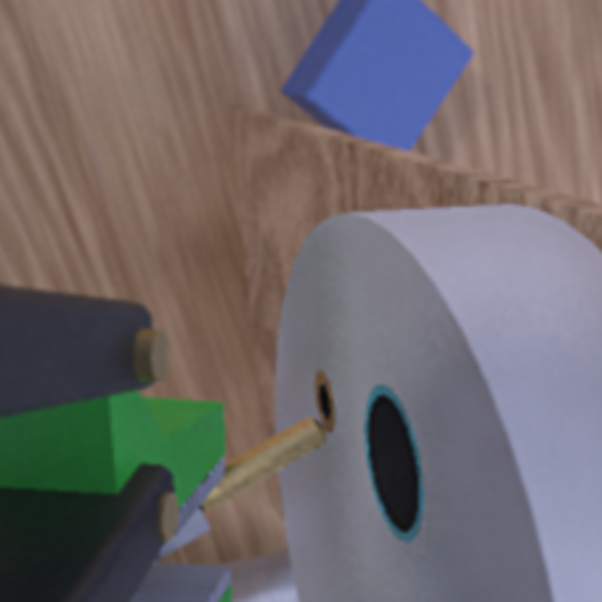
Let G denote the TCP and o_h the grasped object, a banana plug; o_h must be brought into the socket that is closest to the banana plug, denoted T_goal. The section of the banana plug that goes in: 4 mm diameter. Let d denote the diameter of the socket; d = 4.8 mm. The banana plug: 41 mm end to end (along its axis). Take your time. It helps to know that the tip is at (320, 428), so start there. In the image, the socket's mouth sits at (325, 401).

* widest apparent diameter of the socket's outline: 38 px
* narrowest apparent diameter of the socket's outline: 11 px
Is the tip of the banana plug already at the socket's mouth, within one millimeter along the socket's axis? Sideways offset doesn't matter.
yes
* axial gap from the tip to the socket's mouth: 0.7 mm
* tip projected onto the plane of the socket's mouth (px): (325, 427)
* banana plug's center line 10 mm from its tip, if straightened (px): (241, 440)
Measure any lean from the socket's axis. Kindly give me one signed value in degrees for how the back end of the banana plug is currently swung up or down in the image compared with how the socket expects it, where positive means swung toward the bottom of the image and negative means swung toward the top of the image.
+21°
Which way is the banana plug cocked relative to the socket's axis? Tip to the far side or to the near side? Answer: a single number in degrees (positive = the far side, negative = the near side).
-3
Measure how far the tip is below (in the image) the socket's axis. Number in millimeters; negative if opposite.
3.2
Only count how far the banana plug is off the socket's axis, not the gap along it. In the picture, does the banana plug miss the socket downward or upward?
It misses downward in the picture.
